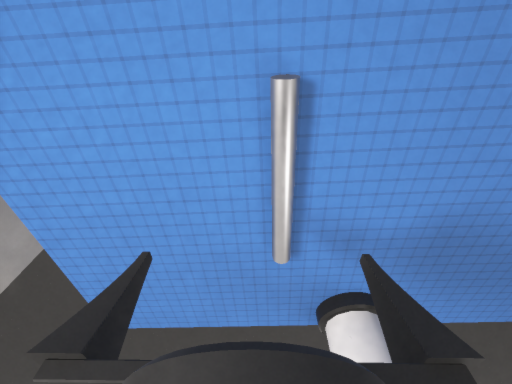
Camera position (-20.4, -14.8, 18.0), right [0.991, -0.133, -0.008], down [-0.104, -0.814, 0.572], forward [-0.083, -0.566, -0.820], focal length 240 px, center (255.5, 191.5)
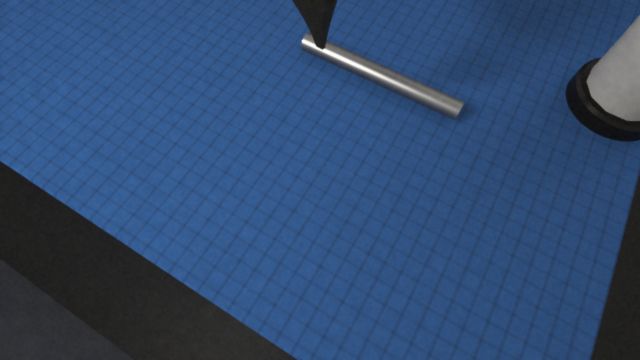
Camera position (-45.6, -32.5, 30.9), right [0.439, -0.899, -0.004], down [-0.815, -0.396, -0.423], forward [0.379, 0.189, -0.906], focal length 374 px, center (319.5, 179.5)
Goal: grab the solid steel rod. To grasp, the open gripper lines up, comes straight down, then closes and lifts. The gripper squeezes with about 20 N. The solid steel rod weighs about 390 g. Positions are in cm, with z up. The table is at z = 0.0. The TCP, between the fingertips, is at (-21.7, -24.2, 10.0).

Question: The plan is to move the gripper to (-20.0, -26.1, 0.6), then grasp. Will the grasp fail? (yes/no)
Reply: no
